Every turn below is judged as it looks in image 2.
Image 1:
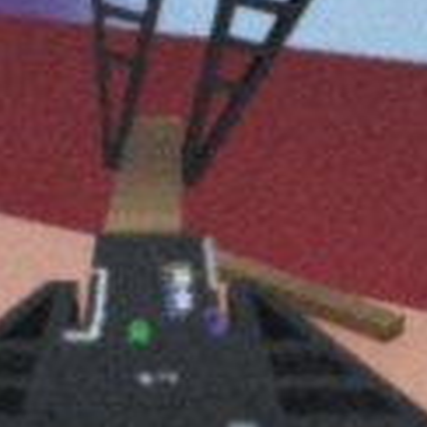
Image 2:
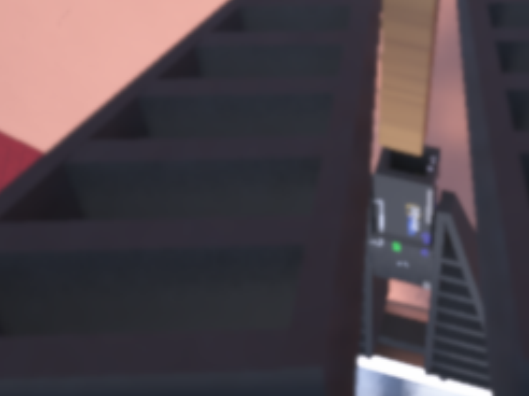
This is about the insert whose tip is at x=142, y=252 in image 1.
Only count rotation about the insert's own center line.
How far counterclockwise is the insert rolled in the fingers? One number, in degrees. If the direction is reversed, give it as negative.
-15

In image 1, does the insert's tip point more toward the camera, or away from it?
Toward

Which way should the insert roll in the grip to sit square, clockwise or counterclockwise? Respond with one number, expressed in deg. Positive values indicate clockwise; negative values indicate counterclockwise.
-15
